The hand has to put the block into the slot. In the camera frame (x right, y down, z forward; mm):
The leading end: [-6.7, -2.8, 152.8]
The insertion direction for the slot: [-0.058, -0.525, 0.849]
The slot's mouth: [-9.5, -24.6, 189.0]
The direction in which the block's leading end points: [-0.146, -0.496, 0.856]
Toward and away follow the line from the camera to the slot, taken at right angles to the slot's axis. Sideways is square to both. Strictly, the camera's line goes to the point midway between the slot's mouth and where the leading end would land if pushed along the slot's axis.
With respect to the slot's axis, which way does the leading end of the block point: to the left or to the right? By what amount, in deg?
Left, 5 degrees
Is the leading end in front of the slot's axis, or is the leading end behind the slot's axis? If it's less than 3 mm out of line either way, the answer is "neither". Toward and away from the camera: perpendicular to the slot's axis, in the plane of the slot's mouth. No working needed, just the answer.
neither
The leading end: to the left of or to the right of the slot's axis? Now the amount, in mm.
0 mm
